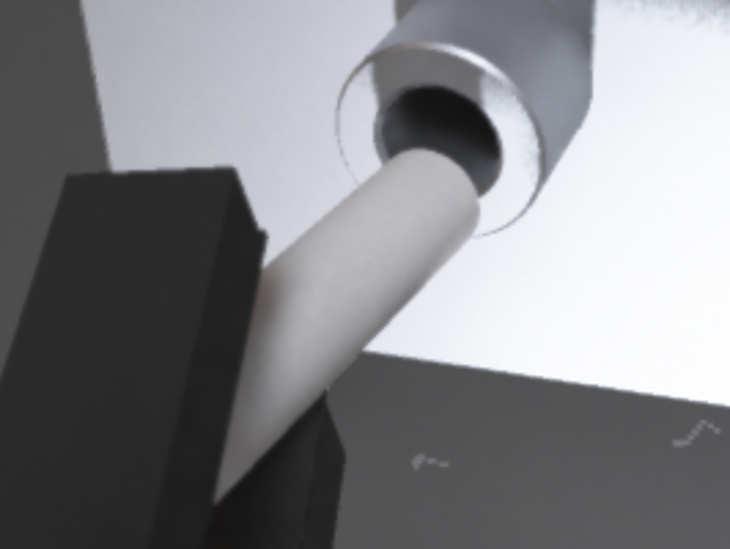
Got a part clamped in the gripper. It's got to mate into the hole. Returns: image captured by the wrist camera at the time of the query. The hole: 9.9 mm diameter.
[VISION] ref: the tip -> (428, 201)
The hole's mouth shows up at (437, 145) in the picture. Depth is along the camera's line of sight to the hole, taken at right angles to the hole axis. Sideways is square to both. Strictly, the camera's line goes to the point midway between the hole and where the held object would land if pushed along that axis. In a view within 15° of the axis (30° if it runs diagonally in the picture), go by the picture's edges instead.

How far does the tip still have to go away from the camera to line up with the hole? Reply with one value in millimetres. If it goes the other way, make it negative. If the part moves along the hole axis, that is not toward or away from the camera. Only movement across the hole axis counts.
-3.2
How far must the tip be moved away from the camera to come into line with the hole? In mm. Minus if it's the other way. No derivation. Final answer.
-3.2
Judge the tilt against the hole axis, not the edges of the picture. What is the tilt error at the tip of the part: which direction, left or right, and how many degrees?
Right, 6.5°
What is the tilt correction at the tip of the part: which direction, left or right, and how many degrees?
Left, 6.5°
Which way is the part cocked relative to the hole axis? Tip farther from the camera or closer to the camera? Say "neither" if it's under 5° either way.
neither
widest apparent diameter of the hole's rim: 125 px
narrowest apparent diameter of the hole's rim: 101 px
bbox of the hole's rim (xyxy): [379, 89, 496, 199]
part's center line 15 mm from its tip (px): (334, 289)
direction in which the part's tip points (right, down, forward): [0.31, -0.36, 0.88]
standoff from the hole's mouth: 2.3 mm
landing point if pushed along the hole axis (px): (439, 186)
